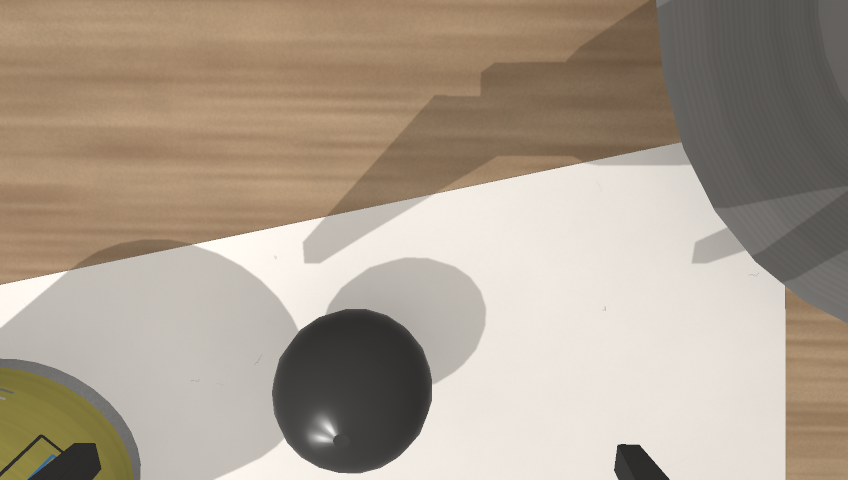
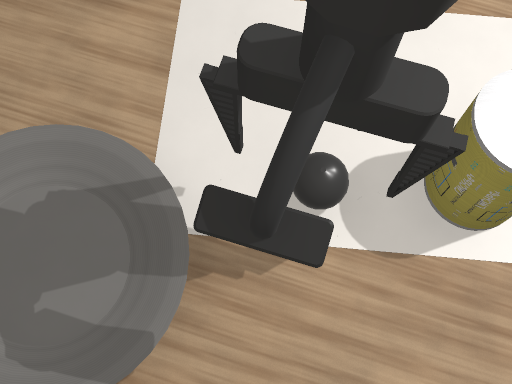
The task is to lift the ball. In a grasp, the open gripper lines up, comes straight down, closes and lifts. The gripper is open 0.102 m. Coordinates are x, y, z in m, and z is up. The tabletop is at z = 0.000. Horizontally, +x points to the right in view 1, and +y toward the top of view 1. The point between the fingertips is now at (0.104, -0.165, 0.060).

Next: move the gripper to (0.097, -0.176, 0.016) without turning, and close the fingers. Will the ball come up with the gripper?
Yes

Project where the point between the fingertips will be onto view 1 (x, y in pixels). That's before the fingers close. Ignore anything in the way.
(354, 377)

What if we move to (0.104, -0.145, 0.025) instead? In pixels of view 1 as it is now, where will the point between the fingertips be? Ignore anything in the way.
(371, 289)

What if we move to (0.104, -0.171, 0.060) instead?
(357, 479)

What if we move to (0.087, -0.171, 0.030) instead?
(308, 390)
